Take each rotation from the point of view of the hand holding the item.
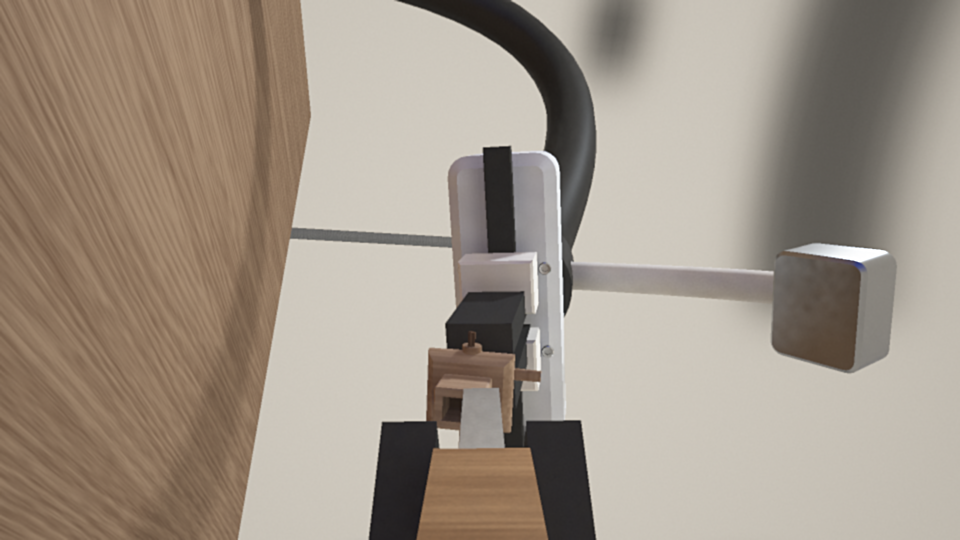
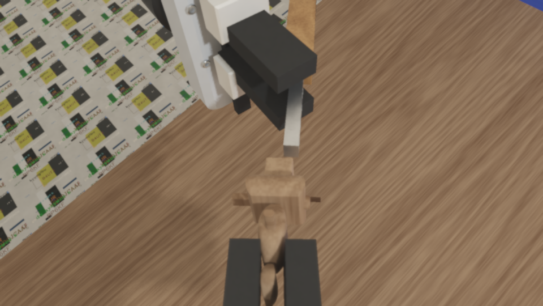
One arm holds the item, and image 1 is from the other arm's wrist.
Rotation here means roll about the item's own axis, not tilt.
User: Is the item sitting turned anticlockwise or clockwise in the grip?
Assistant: anticlockwise
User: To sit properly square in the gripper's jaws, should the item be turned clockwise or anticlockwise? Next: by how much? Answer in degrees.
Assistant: clockwise, 5°
